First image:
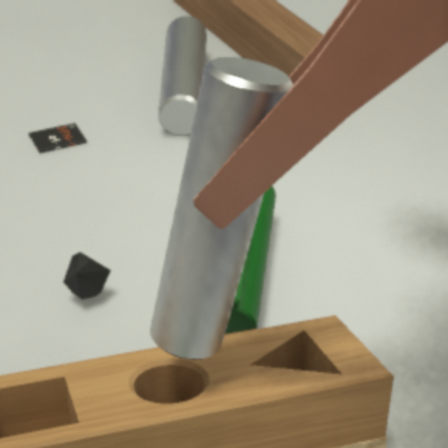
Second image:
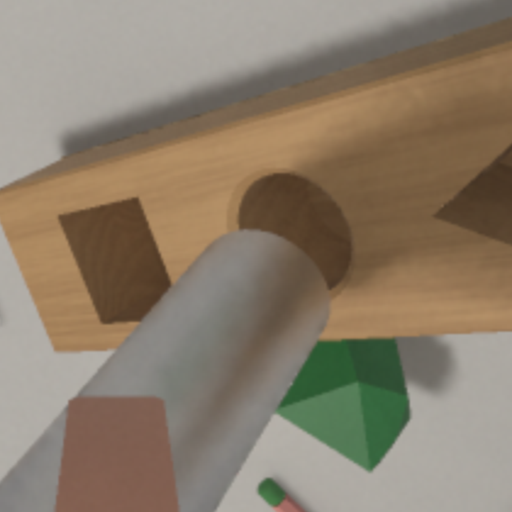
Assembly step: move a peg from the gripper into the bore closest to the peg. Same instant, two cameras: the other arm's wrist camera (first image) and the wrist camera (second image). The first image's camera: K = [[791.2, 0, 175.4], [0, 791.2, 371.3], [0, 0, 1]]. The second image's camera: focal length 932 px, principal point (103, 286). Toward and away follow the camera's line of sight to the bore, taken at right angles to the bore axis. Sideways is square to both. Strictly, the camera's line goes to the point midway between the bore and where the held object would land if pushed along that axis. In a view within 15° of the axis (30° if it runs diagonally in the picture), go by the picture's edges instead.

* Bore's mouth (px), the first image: (169, 380)
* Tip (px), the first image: (185, 340)
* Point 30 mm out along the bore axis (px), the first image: (166, 316)
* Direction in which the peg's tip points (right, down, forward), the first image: [-0.19, 0.79, 0.58]
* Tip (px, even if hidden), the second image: (263, 289)
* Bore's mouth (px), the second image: (287, 238)
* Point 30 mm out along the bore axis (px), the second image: (205, 295)
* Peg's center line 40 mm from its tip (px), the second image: (180, 402)
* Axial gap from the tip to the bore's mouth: 20.1 mm
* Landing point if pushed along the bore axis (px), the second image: (316, 250)
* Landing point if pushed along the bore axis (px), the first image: (186, 382)
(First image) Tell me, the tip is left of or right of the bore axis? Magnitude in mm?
Right, 7.1 mm
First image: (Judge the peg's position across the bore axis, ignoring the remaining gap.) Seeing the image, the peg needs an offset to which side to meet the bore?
The left
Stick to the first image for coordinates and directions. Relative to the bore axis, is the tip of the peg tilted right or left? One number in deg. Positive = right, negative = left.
-13
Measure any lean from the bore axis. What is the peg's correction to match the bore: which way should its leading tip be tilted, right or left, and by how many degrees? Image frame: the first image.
Right, 13 degrees
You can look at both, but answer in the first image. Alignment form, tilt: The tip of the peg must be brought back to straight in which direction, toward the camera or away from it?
The tip must be brought back 4° toward the camera.
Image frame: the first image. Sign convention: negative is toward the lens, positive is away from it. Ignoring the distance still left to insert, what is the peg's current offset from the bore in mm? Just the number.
-2.0
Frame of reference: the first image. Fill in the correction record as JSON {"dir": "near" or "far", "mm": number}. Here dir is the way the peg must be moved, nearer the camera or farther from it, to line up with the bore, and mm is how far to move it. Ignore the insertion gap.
{"dir": "far", "mm": 2.0}
